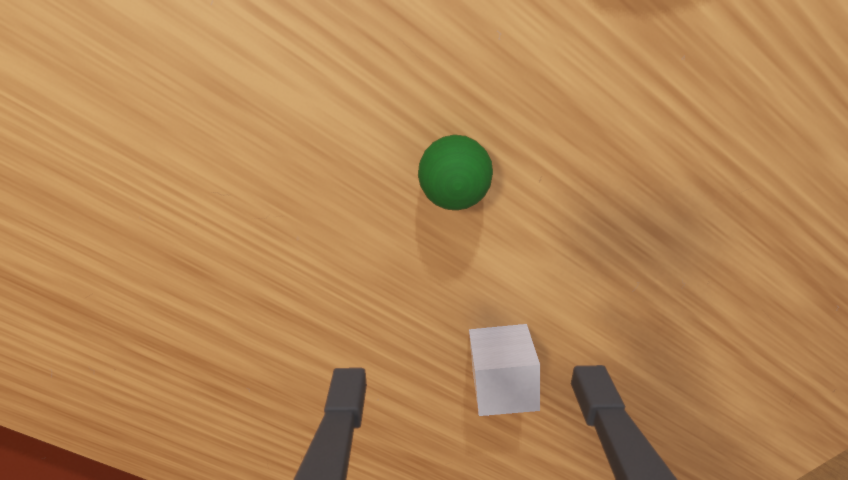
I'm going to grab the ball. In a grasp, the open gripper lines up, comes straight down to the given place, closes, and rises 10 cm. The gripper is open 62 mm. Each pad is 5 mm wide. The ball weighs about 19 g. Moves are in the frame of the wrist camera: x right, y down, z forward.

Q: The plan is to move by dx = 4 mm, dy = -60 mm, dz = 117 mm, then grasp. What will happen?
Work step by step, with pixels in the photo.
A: Open fingertips: [399, 206] and [510, 205]
Their height above the table: 14 mm
Way in: clear.
The fingers overlap it by 12 mm from their tips.
They meet a corner or a slope.
That's too steep for friction to hold.
Answer: It slips out as the fingers close.

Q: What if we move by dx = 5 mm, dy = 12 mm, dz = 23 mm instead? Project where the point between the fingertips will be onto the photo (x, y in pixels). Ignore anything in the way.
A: [477, 389]

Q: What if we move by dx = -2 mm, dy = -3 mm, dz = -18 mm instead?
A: [466, 385]

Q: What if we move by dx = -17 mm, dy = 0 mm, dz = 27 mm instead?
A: [414, 353]

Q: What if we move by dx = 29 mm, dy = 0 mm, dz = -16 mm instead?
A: [582, 393]
